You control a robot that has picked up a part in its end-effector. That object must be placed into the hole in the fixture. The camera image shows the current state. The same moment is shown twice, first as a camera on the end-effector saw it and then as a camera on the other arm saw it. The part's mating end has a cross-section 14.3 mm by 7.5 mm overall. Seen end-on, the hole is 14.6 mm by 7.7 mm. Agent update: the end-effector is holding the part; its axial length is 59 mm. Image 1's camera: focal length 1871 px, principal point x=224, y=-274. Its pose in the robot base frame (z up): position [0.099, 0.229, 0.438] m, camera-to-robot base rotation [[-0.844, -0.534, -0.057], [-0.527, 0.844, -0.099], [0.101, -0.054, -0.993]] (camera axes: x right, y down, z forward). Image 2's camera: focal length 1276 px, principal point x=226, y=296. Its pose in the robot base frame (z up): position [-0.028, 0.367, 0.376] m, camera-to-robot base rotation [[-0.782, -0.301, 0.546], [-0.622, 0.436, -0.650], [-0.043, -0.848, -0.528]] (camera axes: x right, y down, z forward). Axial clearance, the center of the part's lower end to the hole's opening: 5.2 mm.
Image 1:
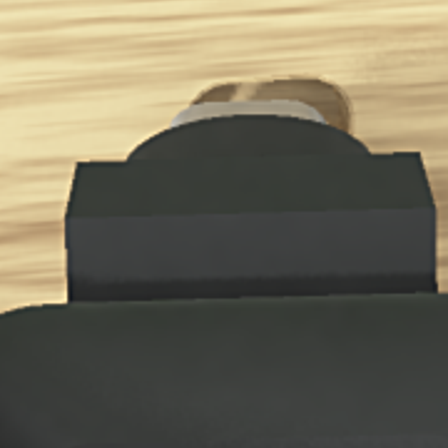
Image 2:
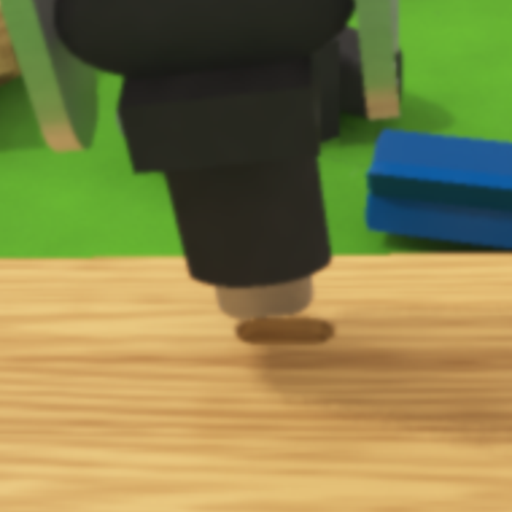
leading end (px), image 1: x=247, y=140
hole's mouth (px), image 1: x=270, y=125
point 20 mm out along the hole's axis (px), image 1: x=302, y=165
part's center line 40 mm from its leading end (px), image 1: x=254, y=355
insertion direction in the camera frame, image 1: [-0.10, 0.05, 0.99]
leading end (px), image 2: x=266, y=300
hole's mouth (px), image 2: x=285, y=329
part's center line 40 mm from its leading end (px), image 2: x=221, y=68
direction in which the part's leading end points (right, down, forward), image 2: [0.16, 0.74, 0.66]
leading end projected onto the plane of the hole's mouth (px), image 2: x=267, y=330
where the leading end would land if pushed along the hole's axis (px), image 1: x=241, y=130
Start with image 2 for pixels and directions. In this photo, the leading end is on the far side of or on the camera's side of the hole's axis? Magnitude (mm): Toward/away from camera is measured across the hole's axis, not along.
camera's side, 0.2 mm
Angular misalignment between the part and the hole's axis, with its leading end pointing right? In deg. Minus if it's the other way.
7
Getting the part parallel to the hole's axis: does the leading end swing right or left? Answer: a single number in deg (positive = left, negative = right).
7
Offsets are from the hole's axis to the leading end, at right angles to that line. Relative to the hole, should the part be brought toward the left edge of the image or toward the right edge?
It should be brought toward the right edge.
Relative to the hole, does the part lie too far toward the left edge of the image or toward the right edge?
It lies too far toward the left edge.
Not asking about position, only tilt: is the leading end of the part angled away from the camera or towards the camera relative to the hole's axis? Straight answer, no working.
away
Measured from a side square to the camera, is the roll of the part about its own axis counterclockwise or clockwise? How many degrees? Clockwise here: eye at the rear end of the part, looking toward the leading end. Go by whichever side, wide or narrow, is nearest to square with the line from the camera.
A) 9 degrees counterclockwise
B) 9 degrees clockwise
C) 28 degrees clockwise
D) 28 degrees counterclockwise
B
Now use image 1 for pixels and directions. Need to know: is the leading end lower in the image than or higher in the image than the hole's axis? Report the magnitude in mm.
lower, 0.5 mm
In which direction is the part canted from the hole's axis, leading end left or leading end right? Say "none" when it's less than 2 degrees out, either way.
right
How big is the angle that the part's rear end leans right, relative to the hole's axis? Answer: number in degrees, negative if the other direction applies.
-6
